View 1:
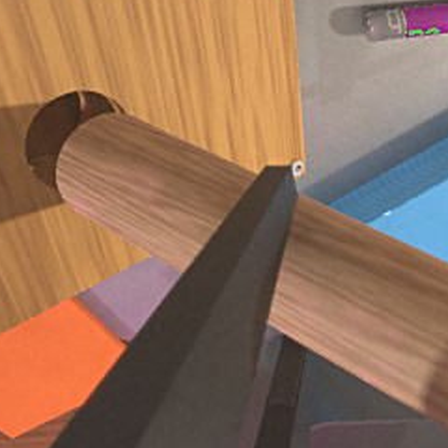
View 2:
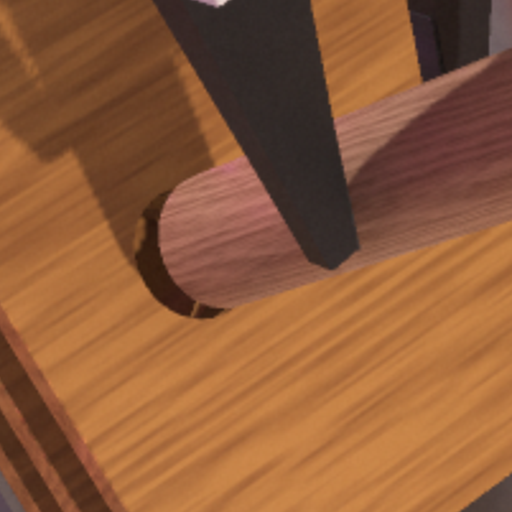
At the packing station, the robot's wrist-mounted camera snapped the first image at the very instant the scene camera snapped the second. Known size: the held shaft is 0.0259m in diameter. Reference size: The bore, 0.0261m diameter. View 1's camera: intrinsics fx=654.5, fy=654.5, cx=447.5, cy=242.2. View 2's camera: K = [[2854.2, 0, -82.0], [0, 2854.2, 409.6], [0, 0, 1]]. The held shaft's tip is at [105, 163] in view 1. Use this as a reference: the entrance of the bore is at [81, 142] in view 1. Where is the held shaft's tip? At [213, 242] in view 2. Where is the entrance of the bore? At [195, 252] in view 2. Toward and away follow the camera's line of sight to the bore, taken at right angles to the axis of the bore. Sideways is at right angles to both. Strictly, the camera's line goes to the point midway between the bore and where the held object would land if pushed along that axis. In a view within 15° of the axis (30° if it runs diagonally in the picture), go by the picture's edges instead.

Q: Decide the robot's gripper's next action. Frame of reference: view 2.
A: Tilt the held shaft's tail end 3 deg up in the image, pivoting on its tip. Shift the held shaft 1.5 mm away from the camera. Then slide it straight in.
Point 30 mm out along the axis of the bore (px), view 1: [156, 188]
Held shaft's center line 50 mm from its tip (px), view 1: [255, 241]
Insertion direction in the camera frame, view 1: [-0.80, -0.40, 0.44]
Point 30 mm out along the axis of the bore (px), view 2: [271, 216]
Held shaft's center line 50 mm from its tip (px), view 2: [359, 189]
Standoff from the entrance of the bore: 10.2 mm
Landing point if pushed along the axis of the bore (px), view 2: [188, 254]
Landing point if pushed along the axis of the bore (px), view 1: [81, 148]
